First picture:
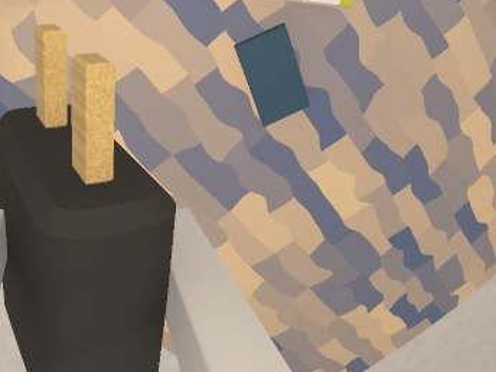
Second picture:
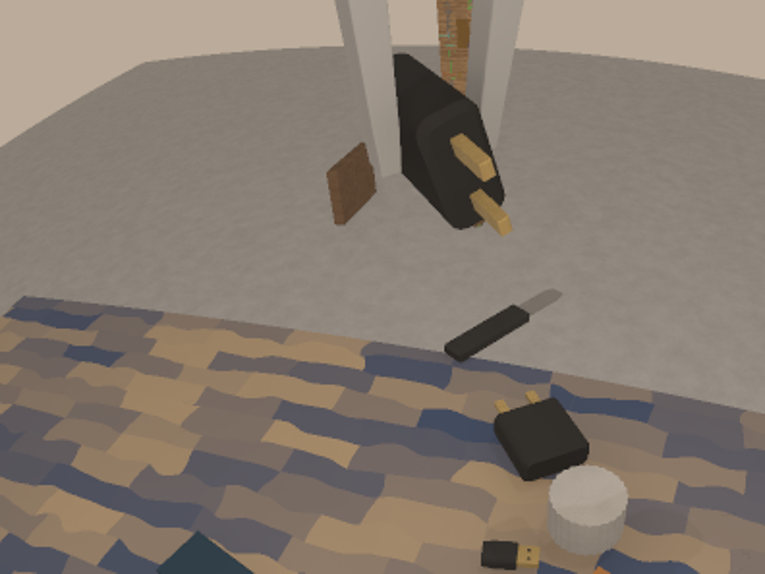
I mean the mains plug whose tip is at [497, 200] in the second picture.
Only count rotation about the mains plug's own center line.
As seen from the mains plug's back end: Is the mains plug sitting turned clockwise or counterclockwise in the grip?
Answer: clockwise
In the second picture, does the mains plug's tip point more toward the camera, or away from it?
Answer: toward
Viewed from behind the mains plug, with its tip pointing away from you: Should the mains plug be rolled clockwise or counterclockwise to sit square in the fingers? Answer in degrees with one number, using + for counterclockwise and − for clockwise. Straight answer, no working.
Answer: 17.9
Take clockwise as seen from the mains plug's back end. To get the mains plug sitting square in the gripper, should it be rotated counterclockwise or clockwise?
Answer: counterclockwise
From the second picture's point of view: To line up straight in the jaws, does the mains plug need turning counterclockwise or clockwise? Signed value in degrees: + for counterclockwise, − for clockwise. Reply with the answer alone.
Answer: -17.9
